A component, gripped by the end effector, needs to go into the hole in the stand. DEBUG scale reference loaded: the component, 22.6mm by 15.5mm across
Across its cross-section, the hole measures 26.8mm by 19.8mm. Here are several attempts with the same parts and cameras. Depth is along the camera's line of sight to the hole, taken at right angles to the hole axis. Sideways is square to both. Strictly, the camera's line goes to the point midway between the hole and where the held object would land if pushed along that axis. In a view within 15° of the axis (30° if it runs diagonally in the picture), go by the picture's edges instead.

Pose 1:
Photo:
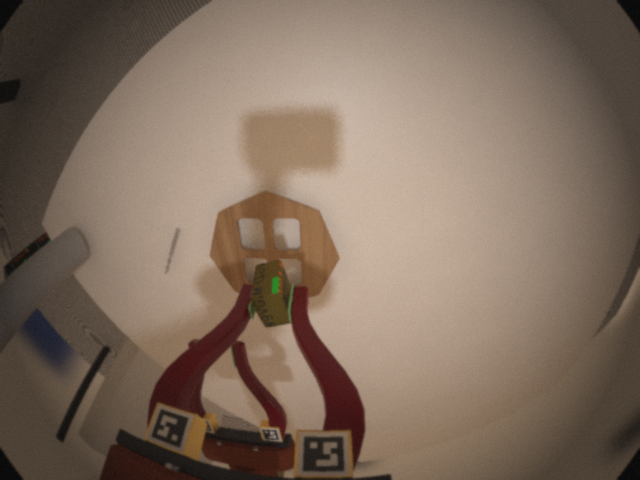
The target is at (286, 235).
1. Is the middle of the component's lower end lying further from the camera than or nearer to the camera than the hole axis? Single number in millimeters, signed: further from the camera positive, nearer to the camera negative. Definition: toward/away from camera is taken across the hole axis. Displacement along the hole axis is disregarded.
2.4
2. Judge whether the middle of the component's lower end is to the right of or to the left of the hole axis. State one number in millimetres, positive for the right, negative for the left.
-1.0
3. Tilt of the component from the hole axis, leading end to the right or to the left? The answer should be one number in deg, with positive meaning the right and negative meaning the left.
-7.1
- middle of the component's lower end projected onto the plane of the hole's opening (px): (284, 238)
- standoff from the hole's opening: 46.1 mm

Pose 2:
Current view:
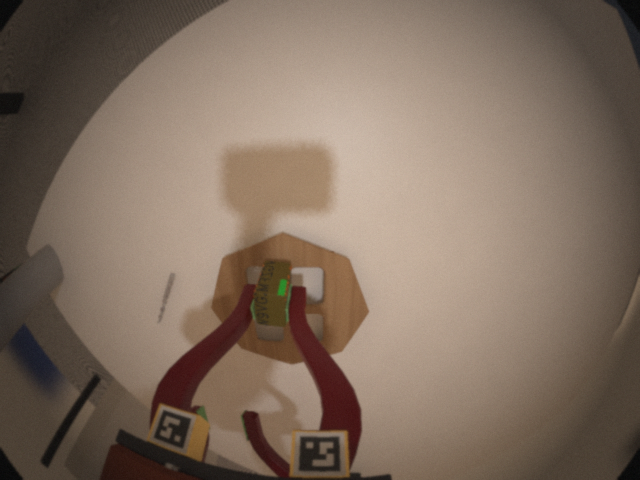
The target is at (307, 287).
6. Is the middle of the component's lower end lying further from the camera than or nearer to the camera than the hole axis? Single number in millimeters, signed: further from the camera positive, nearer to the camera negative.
-6.2
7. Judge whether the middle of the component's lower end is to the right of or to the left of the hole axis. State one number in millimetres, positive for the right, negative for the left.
-18.0
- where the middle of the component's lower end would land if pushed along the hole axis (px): (279, 274)
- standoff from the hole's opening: 4.1 mm

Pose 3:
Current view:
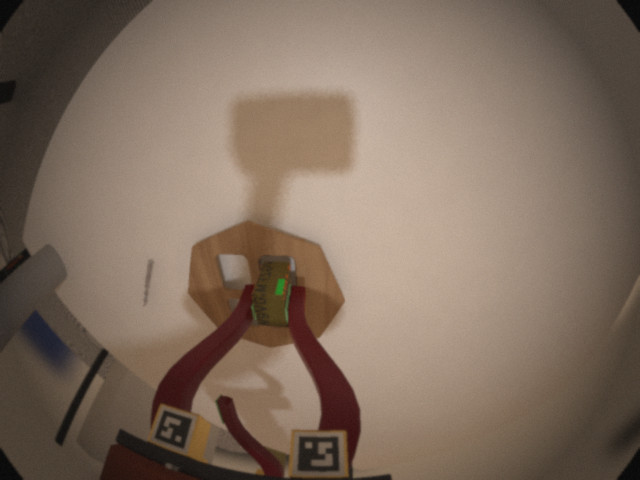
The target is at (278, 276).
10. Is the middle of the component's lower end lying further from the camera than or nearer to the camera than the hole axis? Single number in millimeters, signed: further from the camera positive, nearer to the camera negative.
0.0
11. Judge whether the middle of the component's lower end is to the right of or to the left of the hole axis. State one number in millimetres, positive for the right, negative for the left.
0.0
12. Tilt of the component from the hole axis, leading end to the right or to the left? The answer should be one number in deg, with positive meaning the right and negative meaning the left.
0.0
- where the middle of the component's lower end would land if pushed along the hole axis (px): (278, 276)
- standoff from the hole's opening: 1.1 mm

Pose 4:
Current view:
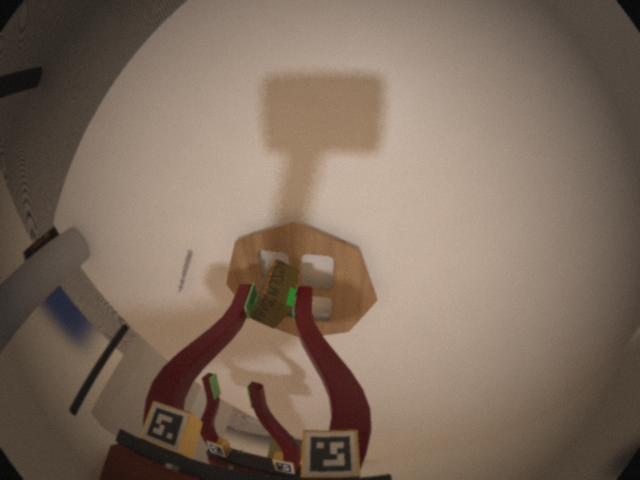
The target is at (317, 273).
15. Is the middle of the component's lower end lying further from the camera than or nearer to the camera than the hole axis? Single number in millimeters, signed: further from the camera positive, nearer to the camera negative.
-0.3
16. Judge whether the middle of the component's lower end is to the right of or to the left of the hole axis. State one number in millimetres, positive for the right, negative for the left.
-20.4
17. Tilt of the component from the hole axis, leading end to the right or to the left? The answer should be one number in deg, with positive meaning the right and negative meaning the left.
-3.3
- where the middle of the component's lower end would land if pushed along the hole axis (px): (285, 263)
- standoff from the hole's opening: 12.1 mm

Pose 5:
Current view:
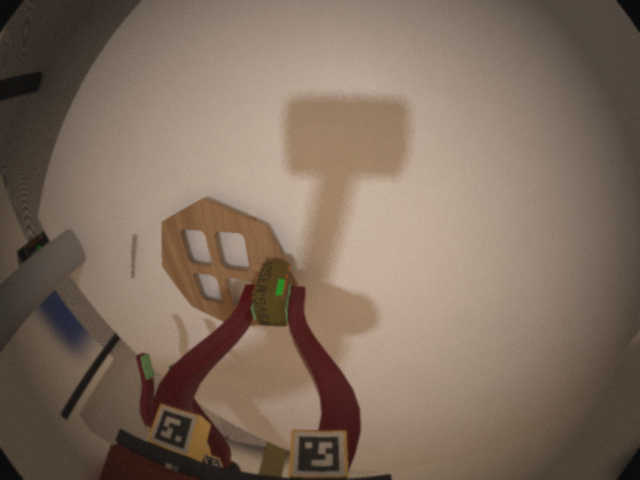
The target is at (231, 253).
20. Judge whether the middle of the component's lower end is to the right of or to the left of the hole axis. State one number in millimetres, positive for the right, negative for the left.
30.6
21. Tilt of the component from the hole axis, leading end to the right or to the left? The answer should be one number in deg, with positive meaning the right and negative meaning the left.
-5.8
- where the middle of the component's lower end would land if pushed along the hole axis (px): (280, 272)
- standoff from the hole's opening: 4.9 mm

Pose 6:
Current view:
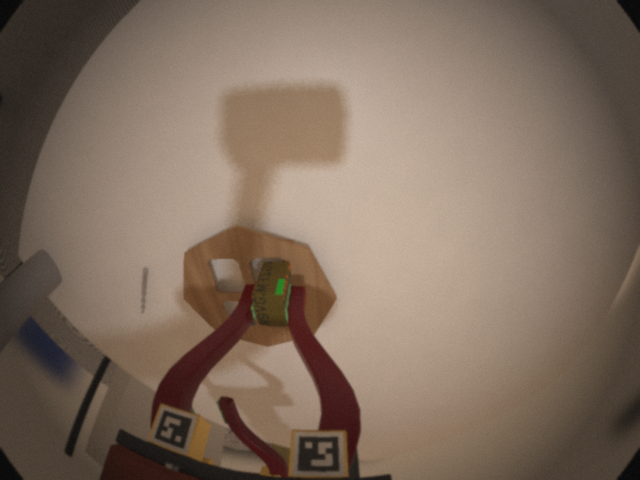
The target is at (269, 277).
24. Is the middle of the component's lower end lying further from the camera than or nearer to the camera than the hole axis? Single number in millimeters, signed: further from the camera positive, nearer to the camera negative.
-3.4
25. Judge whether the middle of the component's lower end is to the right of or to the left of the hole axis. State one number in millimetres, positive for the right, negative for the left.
4.8
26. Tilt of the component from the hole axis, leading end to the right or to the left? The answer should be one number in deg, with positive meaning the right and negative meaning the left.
2.8
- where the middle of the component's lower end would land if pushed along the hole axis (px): (278, 274)
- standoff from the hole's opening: 2.4 mm
